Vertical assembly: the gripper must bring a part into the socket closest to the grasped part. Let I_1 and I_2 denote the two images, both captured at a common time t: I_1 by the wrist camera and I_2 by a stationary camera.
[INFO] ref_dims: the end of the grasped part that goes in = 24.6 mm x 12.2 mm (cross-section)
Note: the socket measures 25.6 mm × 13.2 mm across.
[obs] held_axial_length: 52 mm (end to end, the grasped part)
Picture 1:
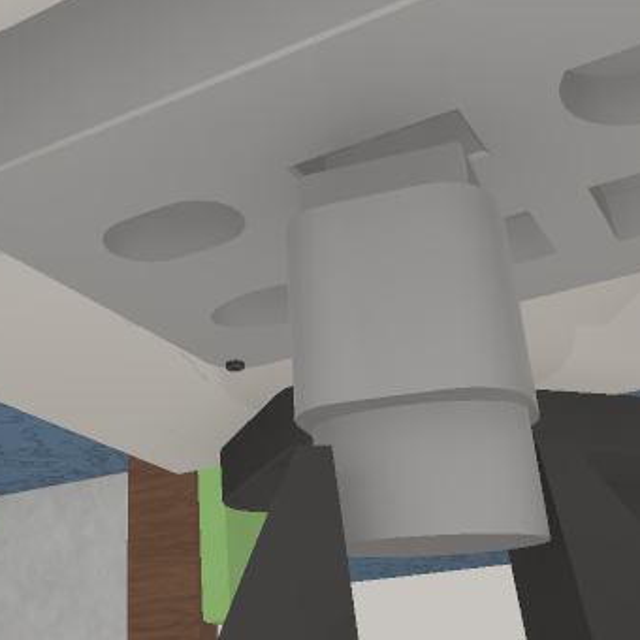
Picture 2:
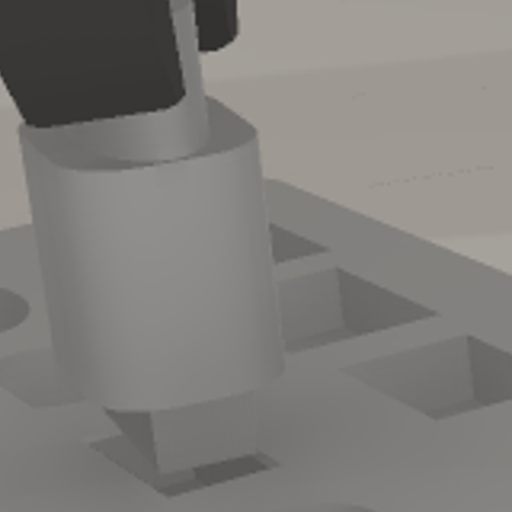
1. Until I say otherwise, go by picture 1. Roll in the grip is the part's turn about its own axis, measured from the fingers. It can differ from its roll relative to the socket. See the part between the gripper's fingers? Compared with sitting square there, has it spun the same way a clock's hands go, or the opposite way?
It has spun the opposite way to a clock's hands, by 29.2°.
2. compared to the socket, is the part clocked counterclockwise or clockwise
clockwise
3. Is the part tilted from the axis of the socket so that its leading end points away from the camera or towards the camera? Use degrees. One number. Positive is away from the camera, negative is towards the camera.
-0.9
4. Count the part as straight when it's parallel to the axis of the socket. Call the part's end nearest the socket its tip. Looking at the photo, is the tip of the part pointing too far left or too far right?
It's pointing too far right.
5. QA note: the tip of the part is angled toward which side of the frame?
Right
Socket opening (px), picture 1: (387, 161)
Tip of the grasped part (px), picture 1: (388, 177)
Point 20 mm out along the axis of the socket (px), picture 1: (407, 281)
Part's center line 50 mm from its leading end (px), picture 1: (428, 527)
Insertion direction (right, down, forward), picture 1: [-0.03, -0.85, 0.53]
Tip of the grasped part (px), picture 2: (178, 431)
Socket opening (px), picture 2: (178, 451)
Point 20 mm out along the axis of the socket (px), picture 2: (152, 290)
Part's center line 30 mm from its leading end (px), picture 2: (144, 187)
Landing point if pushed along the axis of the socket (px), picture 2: (181, 451)
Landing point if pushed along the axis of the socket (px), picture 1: (385, 163)
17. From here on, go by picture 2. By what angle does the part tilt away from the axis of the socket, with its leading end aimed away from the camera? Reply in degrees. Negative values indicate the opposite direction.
2.4
